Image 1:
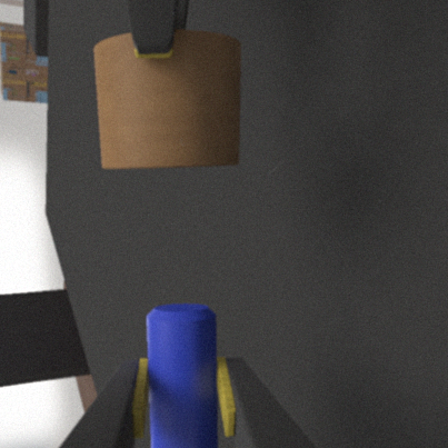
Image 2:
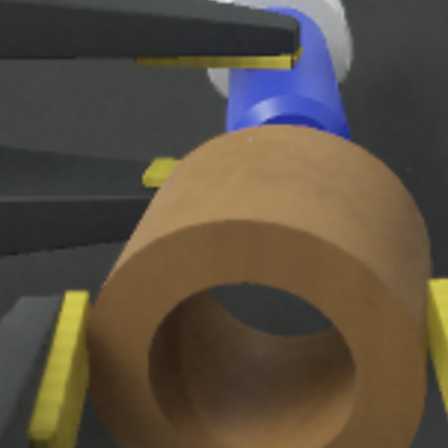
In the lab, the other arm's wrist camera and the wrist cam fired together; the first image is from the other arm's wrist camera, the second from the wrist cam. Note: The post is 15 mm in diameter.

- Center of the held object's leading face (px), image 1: [170, 166]
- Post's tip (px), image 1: [181, 307]
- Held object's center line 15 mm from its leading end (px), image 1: [168, 85]
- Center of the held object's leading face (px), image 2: [285, 258]
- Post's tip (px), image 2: [290, 160]
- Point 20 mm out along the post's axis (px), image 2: [298, 231]
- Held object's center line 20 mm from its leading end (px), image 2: [253, 369]
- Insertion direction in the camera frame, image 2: [0.00, -0.38, 0.93]
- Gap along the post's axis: 29.0 mm
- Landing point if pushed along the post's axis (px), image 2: [276, 149]
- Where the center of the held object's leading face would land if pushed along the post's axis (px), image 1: [174, 308]

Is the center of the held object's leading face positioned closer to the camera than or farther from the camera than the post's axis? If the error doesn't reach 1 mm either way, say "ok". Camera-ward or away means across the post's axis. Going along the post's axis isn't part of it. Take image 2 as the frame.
Closer

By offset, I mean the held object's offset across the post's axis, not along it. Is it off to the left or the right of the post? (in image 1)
left

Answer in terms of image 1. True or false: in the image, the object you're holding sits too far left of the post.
True

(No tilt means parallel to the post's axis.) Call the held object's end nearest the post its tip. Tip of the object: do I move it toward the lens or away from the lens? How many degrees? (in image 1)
Toward the lens, 10°

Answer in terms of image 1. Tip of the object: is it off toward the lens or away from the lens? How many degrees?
Away from the lens, 10°

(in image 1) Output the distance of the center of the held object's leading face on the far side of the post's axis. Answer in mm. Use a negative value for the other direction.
-1.6

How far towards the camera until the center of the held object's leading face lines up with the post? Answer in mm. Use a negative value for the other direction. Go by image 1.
-1.6
